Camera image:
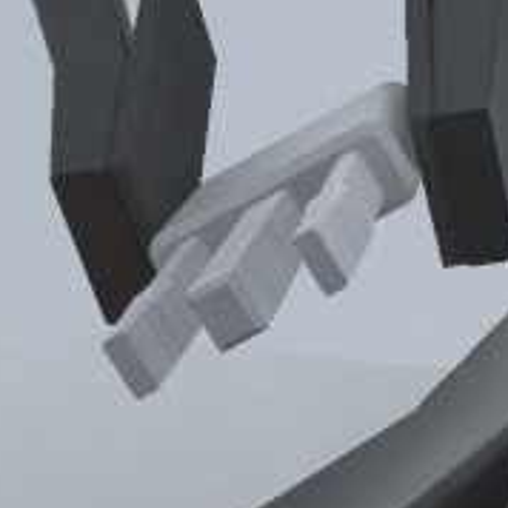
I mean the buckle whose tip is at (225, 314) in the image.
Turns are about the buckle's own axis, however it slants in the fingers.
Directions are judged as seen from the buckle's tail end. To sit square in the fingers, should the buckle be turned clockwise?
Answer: No
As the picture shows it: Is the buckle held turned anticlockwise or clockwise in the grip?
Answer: Anticlockwise
